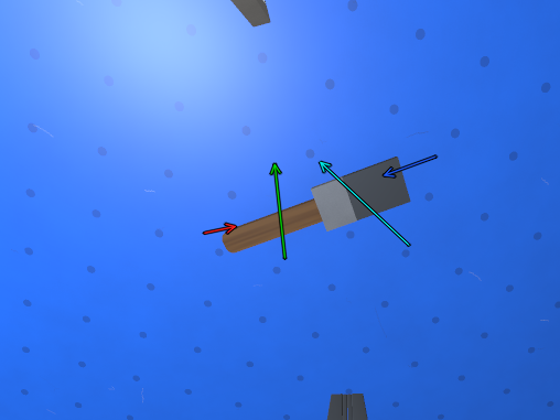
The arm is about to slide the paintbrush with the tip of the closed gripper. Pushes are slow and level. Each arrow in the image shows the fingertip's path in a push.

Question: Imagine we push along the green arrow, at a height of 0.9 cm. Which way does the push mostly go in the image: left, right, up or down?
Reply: up

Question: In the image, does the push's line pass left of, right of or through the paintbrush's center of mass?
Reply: Left of it

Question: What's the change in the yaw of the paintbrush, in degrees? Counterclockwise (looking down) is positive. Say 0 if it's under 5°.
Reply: -45
